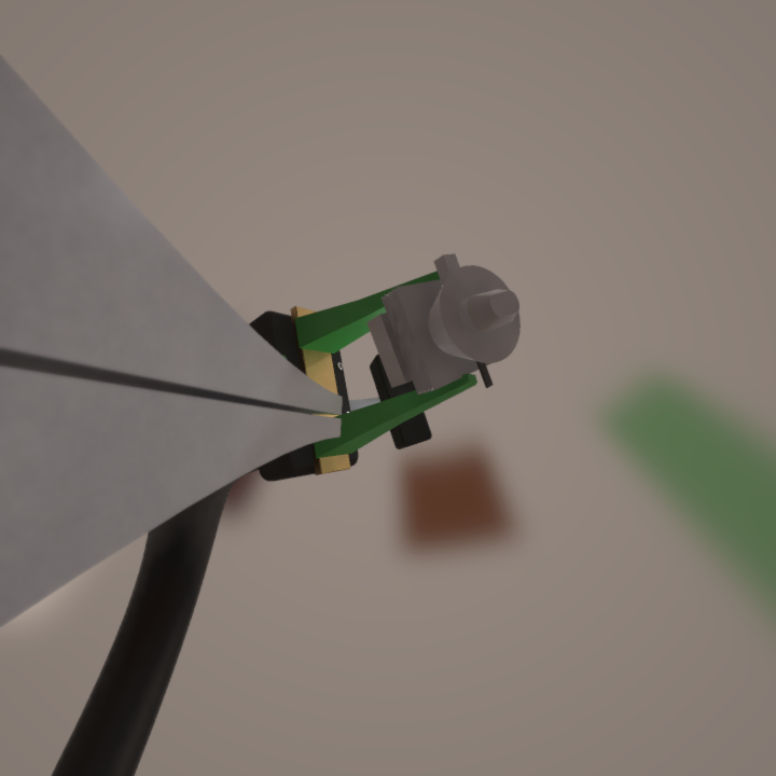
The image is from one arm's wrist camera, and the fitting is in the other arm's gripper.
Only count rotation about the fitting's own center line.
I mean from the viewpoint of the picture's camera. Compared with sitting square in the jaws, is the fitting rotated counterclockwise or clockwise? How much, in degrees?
counterclockwise, 16 degrees
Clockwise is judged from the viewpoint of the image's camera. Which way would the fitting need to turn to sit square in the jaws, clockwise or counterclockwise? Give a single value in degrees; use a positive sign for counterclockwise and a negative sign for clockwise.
-16
